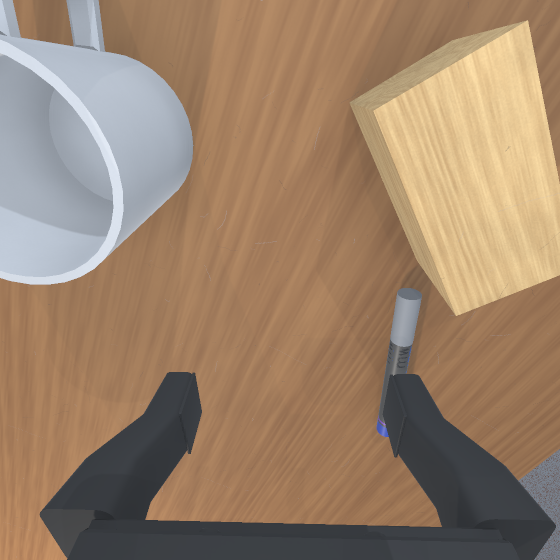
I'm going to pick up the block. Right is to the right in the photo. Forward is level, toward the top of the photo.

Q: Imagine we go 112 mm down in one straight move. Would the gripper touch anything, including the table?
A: No.
